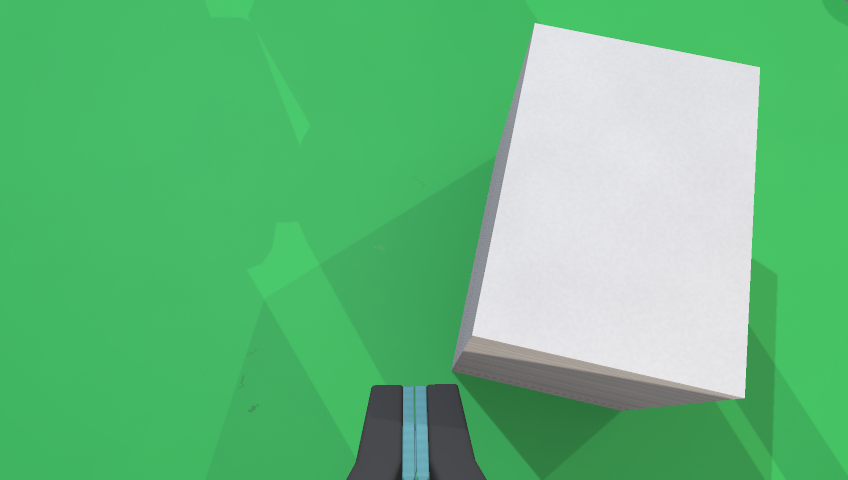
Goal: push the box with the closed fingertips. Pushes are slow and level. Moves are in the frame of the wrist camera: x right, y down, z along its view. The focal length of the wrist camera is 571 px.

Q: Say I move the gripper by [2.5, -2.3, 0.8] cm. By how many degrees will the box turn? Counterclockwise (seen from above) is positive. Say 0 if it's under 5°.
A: 0

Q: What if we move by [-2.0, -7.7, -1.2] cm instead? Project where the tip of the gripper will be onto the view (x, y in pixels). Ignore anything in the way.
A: [312, 26]

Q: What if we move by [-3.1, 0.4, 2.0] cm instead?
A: [294, 396]
